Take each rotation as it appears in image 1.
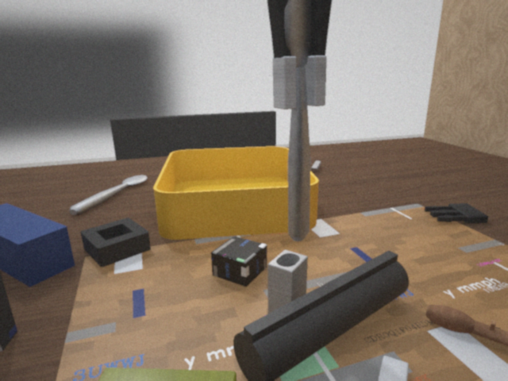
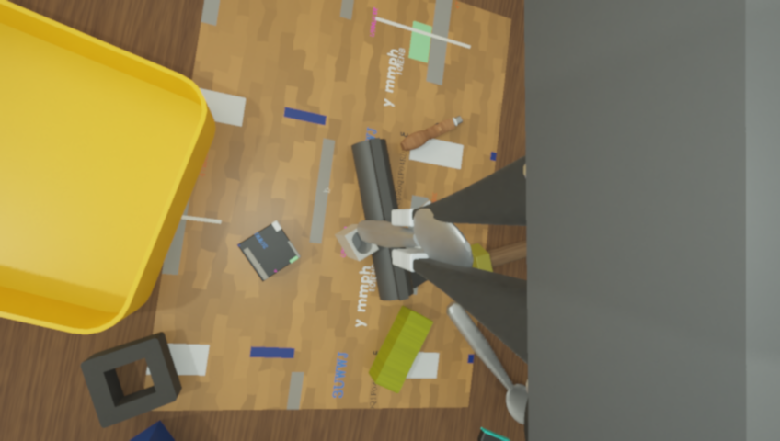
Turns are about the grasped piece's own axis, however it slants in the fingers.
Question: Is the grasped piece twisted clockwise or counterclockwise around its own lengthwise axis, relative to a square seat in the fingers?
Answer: Counterclockwise
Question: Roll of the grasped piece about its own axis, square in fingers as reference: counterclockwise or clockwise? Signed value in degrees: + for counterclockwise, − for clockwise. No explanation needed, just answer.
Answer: 26
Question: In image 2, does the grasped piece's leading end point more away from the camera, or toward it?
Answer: Away
